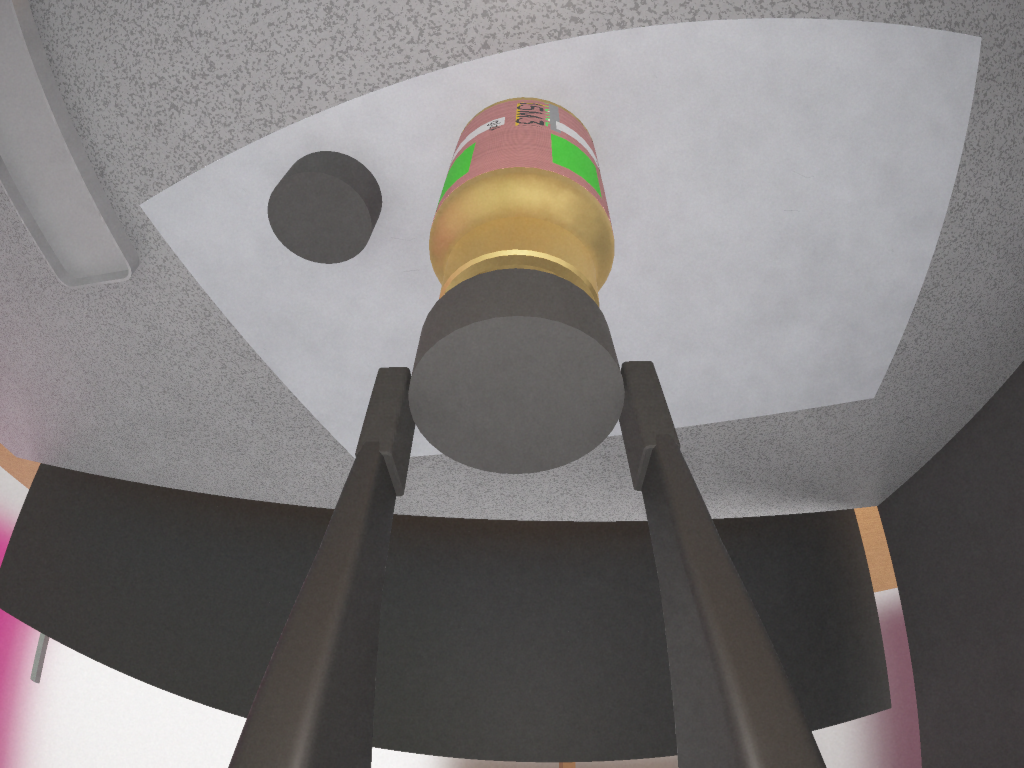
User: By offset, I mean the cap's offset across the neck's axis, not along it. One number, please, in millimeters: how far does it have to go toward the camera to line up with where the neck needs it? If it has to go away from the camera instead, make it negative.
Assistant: -0.7 mm

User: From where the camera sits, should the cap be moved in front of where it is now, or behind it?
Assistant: behind

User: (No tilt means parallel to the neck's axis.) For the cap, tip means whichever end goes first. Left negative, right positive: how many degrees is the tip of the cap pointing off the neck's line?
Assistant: -3°

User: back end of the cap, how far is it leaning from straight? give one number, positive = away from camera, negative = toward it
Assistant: -10°
